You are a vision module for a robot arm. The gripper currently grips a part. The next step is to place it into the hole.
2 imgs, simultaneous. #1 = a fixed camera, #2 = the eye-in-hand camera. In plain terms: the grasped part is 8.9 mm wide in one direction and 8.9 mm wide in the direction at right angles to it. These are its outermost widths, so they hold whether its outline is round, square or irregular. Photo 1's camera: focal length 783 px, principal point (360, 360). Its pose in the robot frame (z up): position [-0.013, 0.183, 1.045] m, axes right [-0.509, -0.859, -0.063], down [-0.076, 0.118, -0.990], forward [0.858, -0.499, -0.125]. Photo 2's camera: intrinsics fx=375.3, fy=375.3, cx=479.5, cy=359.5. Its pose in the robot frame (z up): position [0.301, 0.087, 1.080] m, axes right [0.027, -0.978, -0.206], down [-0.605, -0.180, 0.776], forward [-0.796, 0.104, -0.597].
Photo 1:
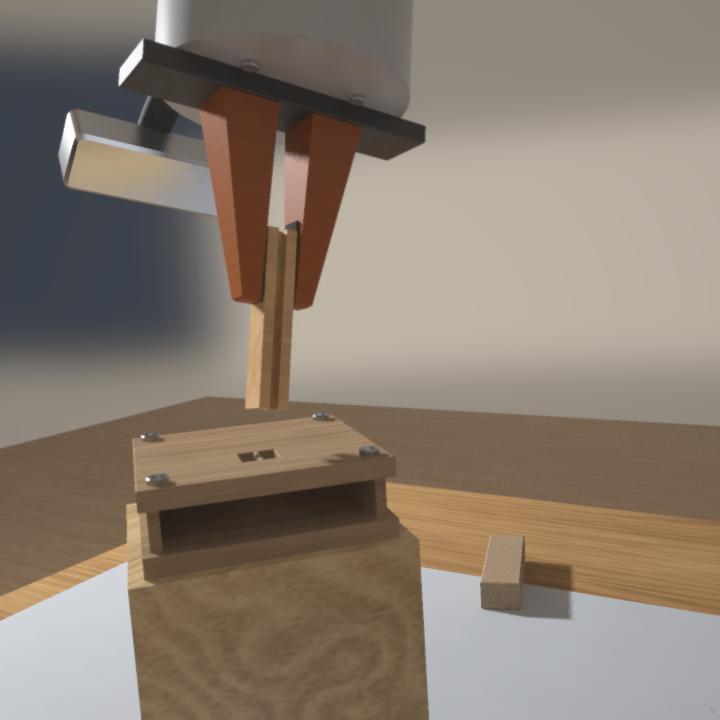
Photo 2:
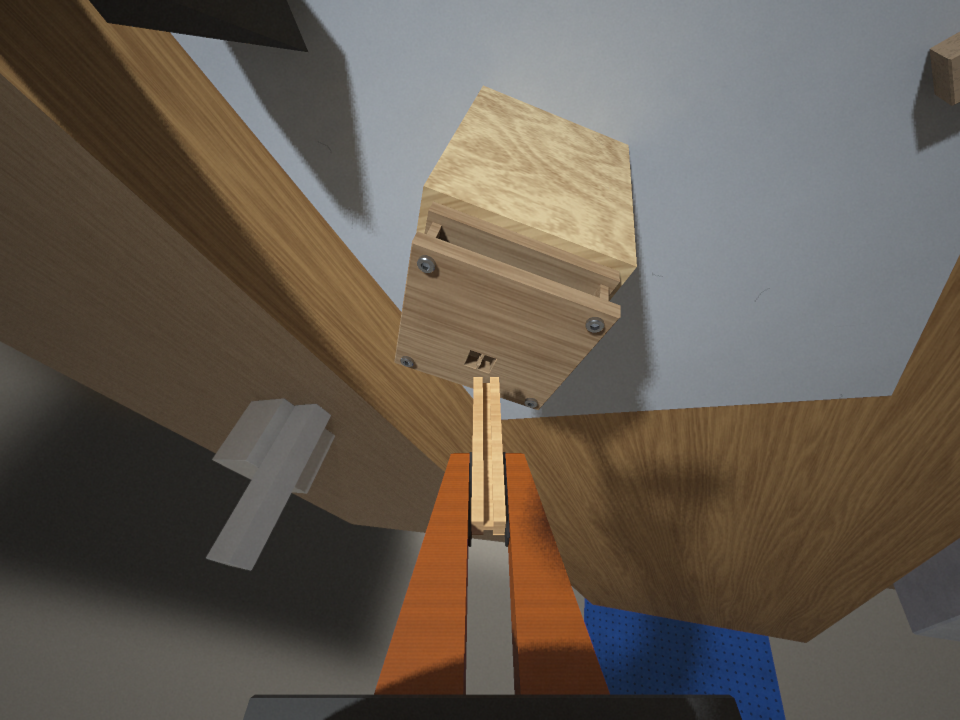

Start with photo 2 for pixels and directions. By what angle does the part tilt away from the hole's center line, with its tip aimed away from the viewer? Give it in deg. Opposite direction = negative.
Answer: +9
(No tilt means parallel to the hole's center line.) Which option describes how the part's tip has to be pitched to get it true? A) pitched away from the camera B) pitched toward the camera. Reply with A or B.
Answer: B
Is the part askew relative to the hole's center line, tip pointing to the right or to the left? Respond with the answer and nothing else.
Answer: left
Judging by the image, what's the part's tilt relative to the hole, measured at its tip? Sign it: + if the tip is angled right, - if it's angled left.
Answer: -11°
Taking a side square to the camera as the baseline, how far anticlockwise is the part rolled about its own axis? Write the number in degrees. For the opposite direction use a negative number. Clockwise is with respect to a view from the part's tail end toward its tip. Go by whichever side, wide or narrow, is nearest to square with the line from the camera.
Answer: -1
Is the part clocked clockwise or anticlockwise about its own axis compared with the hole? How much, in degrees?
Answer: anticlockwise, 16°
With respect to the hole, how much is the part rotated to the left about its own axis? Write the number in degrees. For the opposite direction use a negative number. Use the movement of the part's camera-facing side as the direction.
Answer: +16
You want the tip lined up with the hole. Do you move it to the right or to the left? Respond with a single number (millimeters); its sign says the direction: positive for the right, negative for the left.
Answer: -4
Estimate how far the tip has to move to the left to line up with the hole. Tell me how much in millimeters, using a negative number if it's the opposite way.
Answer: +4
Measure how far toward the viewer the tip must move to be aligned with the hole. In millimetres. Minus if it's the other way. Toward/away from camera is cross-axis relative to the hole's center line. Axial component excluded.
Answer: -4
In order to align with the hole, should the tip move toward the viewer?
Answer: no
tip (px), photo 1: (266, 409)
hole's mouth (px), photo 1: (258, 455)
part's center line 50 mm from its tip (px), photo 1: (275, 234)
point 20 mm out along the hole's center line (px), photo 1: (252, 383)
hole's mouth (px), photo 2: (480, 362)
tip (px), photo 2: (486, 385)
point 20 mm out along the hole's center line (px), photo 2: (468, 405)
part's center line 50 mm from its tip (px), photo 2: (488, 525)
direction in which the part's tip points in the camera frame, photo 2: [0.00, -0.70, 0.71]
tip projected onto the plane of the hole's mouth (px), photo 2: (492, 359)
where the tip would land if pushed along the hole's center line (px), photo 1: (269, 450)
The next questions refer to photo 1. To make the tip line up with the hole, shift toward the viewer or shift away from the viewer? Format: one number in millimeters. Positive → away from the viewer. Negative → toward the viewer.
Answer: -5
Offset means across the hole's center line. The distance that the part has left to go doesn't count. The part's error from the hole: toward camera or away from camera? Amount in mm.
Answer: Away from camera, 5 mm.
